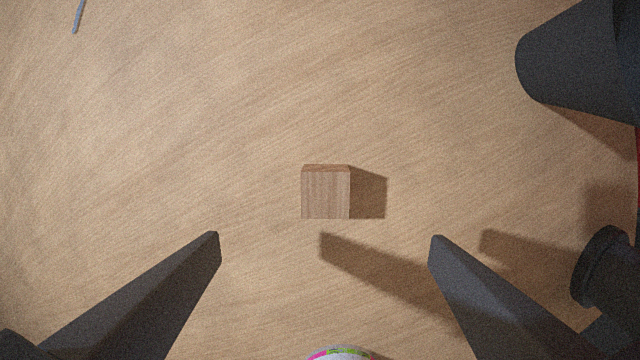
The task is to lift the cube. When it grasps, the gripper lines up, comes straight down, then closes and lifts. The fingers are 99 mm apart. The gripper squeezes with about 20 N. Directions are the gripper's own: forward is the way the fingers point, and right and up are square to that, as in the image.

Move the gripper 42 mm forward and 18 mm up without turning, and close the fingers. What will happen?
It's held firmly, and lifts cleanly.

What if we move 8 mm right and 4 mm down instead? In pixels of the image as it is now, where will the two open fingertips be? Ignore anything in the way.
[237, 255] and [443, 256]

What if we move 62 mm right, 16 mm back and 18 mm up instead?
[359, 230] and [555, 222]

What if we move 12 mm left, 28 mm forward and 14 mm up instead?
[216, 201] and [395, 205]

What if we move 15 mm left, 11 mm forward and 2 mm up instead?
[200, 231] and [393, 237]

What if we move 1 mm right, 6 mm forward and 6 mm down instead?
[227, 252] and [424, 255]

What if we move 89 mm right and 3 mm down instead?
[408, 257] and [556, 244]
